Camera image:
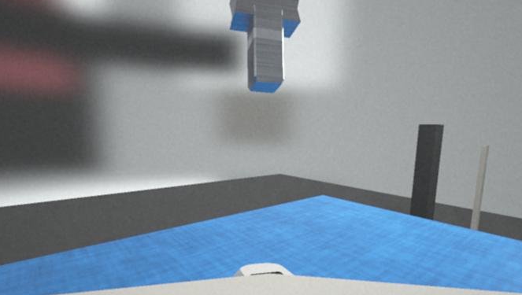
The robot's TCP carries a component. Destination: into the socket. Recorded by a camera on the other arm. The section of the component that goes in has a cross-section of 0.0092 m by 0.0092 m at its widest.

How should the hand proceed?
It's lined up and straight, so guide it straight in.
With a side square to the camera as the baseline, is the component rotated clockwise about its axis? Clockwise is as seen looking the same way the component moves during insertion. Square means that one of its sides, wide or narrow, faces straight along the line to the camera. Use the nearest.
no
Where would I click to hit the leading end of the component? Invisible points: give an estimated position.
(265, 87)
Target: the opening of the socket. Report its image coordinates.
(269, 277)
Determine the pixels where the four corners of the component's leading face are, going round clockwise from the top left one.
(256, 81), (282, 83), (273, 93), (249, 91)
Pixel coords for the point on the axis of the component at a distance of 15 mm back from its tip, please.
(264, 39)
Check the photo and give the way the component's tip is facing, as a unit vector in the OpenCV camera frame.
[0.01, 1.00, -0.08]
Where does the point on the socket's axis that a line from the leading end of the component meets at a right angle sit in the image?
(265, 87)
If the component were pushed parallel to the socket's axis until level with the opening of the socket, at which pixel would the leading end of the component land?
(269, 277)
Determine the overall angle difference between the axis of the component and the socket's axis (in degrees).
0
